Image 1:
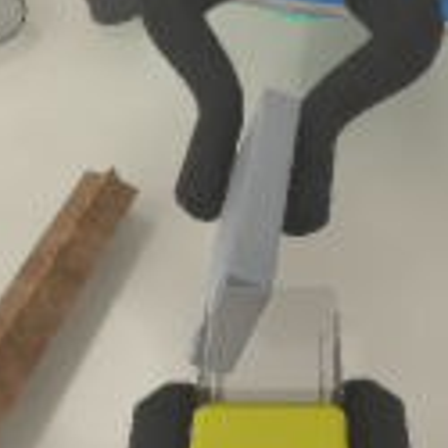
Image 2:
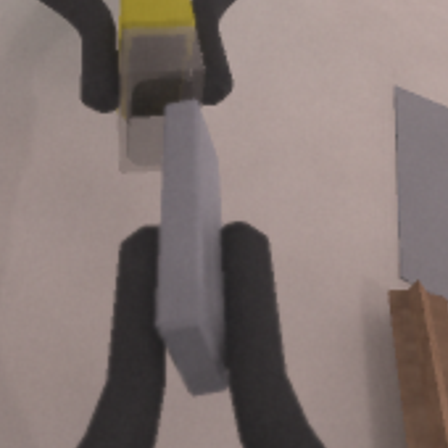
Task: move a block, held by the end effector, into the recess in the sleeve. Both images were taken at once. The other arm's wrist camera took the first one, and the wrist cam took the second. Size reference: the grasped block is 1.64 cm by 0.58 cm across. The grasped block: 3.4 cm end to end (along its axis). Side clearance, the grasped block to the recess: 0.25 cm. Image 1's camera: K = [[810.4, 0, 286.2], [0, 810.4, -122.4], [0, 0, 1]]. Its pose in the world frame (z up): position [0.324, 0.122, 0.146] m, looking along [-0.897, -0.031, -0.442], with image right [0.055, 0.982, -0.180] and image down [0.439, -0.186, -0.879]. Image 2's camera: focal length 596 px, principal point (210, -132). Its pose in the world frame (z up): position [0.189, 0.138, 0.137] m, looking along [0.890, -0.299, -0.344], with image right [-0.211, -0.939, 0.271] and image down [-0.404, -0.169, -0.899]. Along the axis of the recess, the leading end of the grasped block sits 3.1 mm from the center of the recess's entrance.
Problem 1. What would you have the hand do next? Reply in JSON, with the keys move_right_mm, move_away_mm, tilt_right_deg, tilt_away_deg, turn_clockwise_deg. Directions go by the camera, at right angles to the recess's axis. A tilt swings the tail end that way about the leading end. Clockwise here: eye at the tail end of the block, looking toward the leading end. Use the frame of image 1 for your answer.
{"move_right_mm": 5.2, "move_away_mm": 0.8, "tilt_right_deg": -7, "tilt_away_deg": 0, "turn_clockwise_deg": 19}
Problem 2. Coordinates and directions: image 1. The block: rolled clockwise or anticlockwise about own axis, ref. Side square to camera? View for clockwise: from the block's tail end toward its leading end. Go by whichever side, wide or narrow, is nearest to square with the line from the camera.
Anticlockwise
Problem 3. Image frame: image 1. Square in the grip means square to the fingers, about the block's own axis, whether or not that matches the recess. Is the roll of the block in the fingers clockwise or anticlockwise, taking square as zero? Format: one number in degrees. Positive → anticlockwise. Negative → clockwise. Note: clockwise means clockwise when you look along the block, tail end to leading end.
+13
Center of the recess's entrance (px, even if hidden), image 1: (271, 363)
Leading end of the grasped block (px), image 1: (226, 331)
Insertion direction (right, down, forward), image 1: [0.00, 0.41, -0.91]
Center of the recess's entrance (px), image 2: (160, 123)
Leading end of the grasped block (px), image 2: (192, 132)
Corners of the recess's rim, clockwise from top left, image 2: (132, 79), (195, 76), (185, 163), (127, 167)
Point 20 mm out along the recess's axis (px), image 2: (171, 234)
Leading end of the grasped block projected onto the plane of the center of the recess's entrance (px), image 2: (190, 117)
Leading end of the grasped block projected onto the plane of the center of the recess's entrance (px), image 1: (224, 357)
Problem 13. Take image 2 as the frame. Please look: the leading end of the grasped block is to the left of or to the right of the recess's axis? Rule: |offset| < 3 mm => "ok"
Right
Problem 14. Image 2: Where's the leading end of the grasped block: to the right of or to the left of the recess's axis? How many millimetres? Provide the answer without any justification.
Right, 5 mm
